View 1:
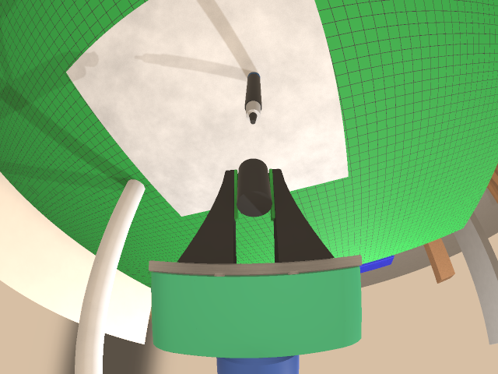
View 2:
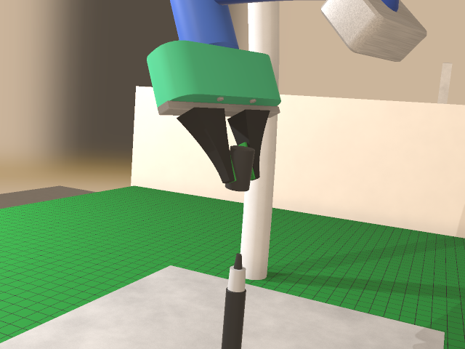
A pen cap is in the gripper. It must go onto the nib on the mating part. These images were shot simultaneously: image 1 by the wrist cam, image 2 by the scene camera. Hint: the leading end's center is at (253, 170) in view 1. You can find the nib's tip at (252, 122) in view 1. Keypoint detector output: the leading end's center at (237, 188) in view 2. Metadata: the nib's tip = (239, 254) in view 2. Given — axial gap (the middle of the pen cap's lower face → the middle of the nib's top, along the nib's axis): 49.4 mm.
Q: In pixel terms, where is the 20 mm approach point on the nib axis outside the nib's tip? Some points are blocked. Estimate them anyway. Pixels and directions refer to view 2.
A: (241, 228)
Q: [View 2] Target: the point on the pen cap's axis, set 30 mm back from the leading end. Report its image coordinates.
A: (242, 149)
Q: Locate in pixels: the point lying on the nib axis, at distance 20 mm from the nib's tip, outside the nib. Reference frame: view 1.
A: (252, 135)
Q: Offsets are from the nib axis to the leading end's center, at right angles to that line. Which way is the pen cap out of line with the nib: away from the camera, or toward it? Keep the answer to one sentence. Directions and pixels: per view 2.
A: It is out of line away from the camera.
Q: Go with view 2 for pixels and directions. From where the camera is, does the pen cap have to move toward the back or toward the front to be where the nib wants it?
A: front
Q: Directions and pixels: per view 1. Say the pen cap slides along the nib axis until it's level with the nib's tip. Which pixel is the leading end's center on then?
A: (253, 130)
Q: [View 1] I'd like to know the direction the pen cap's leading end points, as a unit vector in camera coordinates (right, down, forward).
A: [-0.01, -0.63, 0.78]
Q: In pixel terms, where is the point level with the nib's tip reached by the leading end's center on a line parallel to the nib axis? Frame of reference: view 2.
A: (231, 251)
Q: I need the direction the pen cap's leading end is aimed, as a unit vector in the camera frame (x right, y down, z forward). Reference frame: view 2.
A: [-0.13, 0.96, 0.23]
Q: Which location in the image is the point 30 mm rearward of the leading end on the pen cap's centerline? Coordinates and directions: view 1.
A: (254, 203)
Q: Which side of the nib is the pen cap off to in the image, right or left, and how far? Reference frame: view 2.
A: Left, 6 mm
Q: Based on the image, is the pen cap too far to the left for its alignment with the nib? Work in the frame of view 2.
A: Yes
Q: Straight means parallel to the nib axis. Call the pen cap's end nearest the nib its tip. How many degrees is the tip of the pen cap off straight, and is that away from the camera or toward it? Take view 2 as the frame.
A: 6°, away from the camera
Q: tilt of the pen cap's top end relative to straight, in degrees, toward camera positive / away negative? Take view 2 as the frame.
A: +6°
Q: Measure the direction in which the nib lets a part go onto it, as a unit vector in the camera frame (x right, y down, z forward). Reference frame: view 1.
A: [0.03, -0.72, 0.70]
